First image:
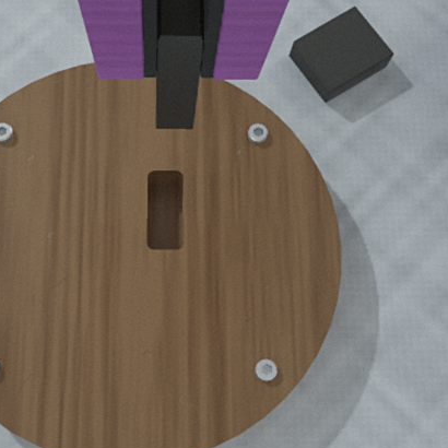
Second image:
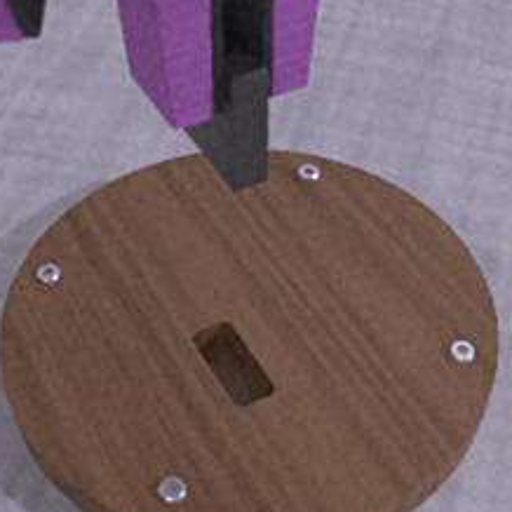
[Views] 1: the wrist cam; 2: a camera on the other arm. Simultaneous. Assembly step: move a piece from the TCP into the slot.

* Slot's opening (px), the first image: (165, 209)
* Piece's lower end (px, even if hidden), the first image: (174, 80)
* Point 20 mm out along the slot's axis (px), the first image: (167, 173)
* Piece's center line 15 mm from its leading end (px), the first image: (178, 16)
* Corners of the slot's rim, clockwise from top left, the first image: (147, 170), (183, 170), (184, 249), (147, 249)
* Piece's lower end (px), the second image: (224, 155)
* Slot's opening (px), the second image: (232, 363)
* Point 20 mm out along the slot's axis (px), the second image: (230, 297)
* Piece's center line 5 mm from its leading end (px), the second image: (223, 131)
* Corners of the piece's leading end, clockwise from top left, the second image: (185, 131), (214, 120), (265, 182), (234, 193)
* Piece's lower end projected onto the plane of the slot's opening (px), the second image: (230, 362)
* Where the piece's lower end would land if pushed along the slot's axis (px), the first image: (166, 211)

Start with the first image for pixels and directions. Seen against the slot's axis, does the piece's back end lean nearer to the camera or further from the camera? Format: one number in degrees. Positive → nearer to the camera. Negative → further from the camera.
0
